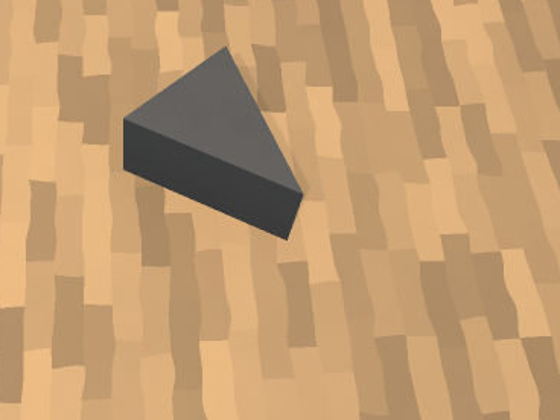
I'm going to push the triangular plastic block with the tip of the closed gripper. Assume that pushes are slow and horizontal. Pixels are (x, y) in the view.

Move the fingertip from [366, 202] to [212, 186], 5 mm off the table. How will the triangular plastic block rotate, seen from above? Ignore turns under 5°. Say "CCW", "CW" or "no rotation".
CW
